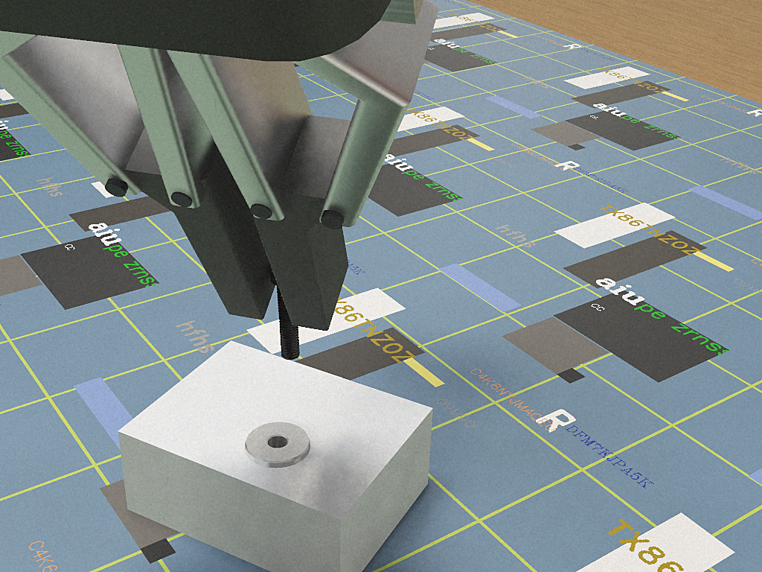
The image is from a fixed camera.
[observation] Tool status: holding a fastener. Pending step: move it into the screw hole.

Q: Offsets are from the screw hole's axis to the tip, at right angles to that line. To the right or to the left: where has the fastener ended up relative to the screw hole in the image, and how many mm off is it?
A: To the right, 4.0 mm
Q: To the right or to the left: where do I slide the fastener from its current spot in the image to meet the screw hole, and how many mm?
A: To the left, 4.0 mm
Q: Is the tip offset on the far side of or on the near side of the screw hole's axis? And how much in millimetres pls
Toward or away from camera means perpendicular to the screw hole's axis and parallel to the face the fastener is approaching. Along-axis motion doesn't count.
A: Near side, 6.8 mm
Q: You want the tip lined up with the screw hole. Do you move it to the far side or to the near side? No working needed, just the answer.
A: Far side
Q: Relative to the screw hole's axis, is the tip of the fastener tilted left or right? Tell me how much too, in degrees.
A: Right, 2°
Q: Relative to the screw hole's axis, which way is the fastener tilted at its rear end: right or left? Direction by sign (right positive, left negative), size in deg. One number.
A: -2
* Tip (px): (290, 355)
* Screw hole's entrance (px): (277, 441)
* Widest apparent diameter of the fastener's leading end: 18 px
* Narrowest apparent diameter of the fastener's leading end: 10 px
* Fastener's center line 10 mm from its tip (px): (288, 323)
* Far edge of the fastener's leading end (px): (290, 350)
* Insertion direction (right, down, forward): [-0.03, 0.87, 0.49]
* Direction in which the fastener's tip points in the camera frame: [0.01, 0.87, 0.50]
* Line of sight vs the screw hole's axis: 52°
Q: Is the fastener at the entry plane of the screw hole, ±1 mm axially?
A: No
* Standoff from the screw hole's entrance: 33.7 mm
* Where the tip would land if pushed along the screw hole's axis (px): (292, 455)
